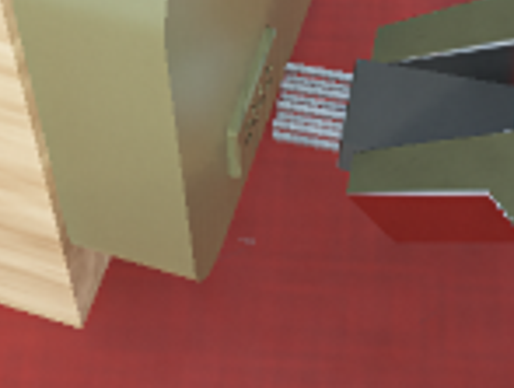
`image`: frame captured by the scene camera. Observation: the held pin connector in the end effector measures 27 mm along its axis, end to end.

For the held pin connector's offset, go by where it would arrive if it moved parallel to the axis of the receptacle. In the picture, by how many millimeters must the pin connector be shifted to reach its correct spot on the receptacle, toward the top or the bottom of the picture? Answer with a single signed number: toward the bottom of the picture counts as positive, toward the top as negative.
+0.9 mm
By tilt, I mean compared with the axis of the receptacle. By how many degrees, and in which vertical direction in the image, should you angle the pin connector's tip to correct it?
4° up
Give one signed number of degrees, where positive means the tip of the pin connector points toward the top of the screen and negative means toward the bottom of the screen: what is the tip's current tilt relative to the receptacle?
-4
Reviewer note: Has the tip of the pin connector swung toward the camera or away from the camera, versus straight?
The tip has swung 6° toward the camera.
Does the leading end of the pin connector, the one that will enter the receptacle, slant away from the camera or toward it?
toward
